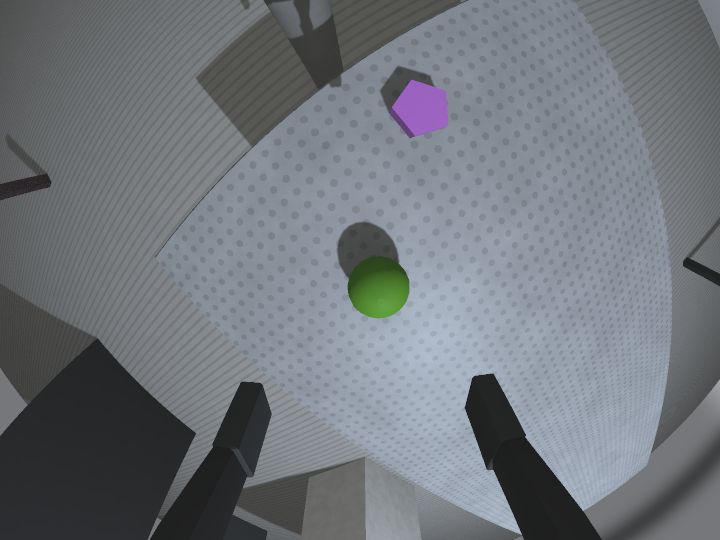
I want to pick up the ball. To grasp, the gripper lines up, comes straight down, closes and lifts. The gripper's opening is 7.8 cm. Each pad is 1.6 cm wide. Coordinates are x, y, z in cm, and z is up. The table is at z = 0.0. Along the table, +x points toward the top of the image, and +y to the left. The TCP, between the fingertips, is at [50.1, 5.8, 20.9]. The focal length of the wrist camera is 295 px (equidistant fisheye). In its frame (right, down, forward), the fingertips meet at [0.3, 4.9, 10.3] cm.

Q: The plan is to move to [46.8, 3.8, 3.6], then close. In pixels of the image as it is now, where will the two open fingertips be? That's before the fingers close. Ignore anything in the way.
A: [342, 291] and [424, 288]

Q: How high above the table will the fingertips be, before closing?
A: 3.6 cm

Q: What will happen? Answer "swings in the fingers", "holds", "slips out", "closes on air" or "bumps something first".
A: holds

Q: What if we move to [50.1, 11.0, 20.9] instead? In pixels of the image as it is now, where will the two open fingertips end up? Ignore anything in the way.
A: [162, 383] and [333, 398]

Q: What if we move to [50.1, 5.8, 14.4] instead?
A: [297, 318] and [433, 313]

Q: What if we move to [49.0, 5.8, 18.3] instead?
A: [284, 377] and [447, 372]

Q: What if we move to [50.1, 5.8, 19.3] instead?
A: [276, 373] and [457, 367]

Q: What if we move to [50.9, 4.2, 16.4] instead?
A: [318, 324] and [472, 317]

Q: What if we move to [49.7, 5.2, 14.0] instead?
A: [308, 321] and [440, 316]

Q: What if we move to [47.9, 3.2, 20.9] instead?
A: [335, 437] and [508, 421]

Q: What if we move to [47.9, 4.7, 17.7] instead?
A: [310, 386] and [461, 379]
